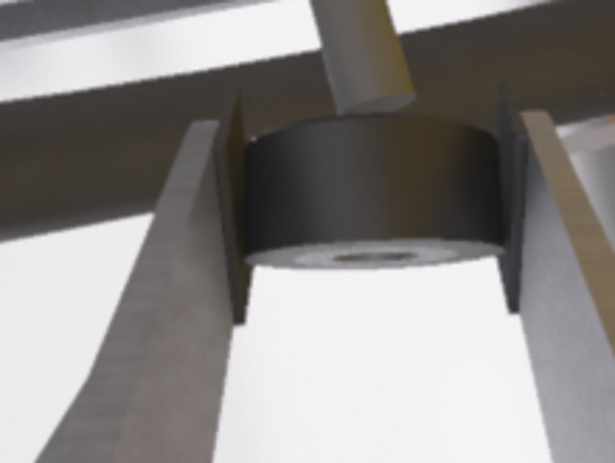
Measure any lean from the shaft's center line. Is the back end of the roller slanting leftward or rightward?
It slants leftward.

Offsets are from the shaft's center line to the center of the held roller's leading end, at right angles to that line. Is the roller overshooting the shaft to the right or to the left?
left

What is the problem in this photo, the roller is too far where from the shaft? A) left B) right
A

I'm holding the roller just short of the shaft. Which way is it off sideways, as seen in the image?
Left.

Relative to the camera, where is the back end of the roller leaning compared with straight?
Toward the camera
